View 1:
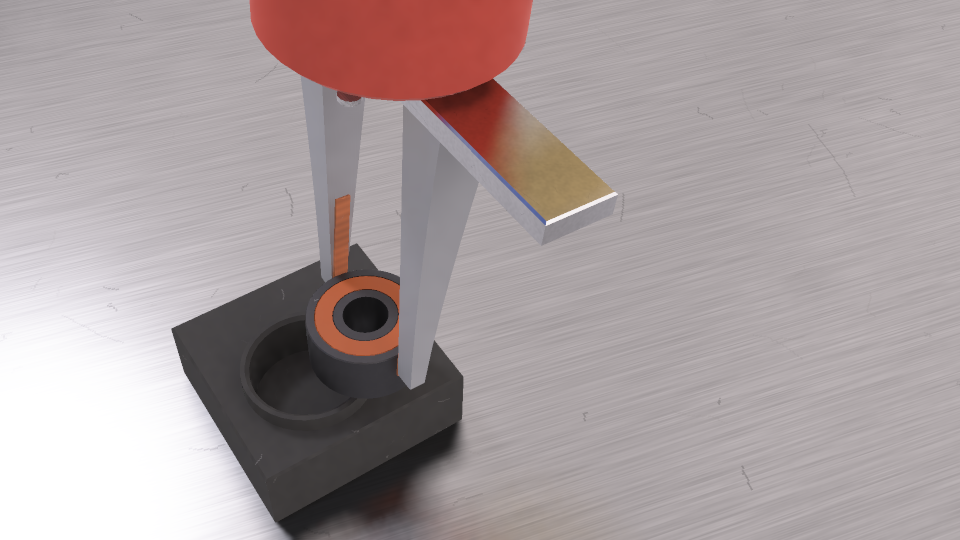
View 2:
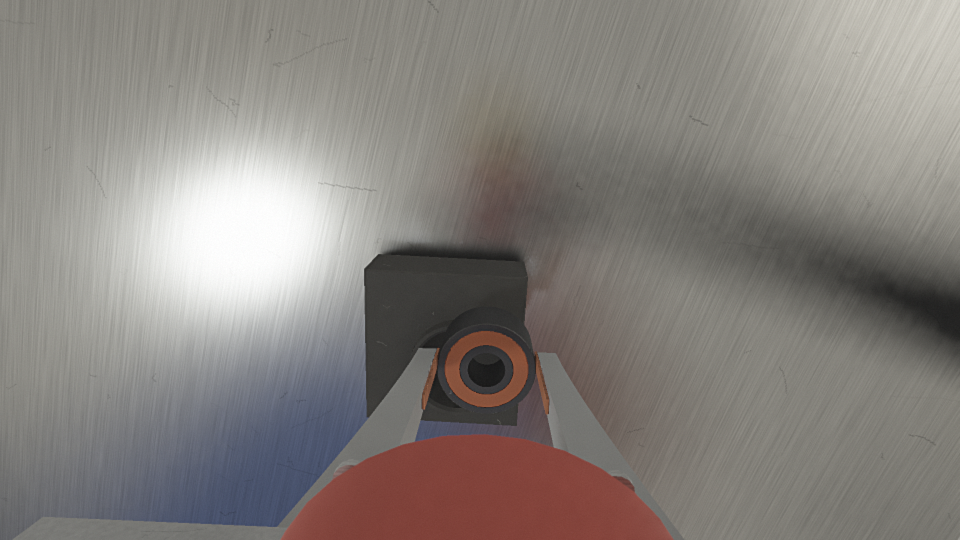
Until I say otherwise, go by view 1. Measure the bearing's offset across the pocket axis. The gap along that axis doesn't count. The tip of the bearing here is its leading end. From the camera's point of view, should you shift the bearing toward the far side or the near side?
The far side
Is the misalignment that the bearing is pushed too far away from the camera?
No
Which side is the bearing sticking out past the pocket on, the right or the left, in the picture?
right
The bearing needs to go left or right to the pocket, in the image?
Left
